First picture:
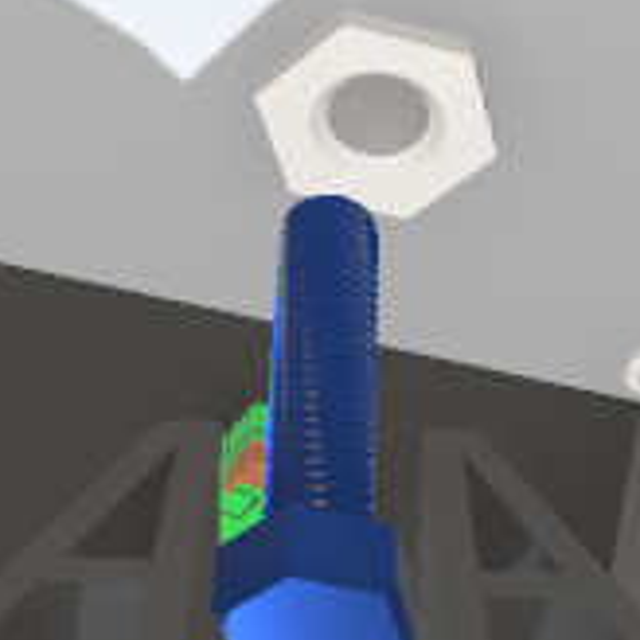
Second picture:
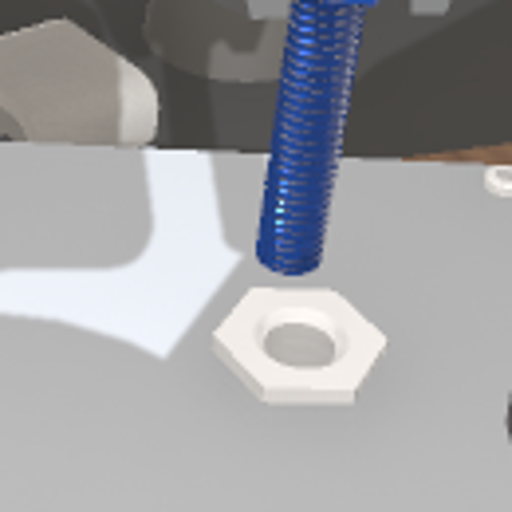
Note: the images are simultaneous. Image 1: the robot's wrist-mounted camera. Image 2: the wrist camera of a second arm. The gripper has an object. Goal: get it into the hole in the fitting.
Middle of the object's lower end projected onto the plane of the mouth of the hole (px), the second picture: (275, 342)
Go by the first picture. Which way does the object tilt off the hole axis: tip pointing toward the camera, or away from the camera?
Away
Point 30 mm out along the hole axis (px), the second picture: (335, 128)
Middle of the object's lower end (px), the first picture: (329, 229)
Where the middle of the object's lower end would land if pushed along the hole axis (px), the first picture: (336, 127)
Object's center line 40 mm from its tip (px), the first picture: (313, 629)
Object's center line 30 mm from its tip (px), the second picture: (325, 22)
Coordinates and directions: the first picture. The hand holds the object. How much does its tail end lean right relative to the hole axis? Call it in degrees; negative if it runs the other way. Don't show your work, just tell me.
1.2
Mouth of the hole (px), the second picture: (301, 336)
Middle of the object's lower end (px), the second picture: (288, 257)
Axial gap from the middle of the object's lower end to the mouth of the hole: 13 mm
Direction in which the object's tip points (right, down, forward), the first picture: [-0.01, -0.71, 0.70]
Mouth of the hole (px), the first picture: (377, 127)
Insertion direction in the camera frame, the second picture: [-0.12, 0.80, 0.58]
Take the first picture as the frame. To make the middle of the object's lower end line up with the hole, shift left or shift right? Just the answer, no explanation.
Right
